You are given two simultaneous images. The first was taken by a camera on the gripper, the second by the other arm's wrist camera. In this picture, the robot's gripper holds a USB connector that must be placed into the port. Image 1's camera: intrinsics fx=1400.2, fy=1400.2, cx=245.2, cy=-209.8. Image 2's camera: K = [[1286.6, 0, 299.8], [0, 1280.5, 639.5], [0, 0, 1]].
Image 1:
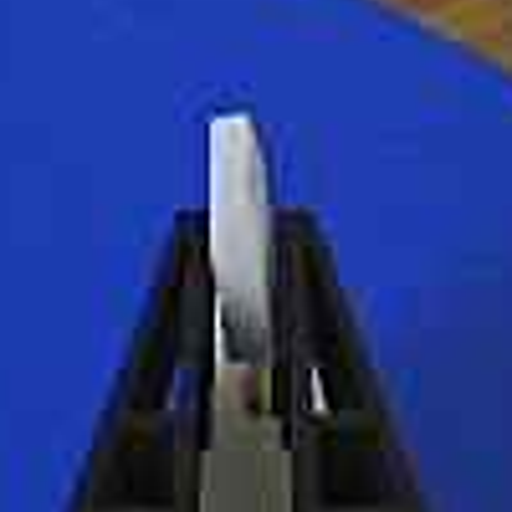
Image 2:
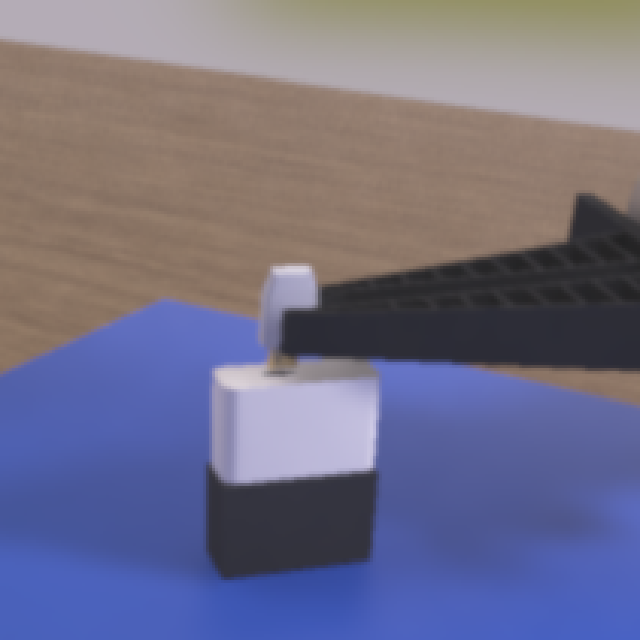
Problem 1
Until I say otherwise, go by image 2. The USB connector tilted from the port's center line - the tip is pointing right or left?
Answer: left
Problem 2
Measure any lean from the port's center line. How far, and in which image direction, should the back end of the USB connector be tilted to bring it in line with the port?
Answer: 3.1° to the left
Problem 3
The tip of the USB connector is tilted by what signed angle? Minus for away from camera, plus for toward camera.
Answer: -9.4°
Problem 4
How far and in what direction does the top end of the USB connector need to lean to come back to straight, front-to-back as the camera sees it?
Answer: 9.4° away from the camera
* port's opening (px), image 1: [265, 385]
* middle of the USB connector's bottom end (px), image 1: [259, 372]
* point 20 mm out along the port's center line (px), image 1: [280, 223]
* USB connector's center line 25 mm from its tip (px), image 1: [232, 164]
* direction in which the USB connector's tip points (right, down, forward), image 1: [0.11, 0.93, 0.34]
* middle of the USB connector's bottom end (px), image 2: [282, 367]
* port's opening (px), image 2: [279, 373]
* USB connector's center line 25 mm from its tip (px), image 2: [291, 277]
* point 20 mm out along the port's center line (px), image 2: [282, 298]
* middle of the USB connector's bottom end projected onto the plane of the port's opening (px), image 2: [281, 374]
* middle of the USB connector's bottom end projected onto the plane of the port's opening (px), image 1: [257, 388]
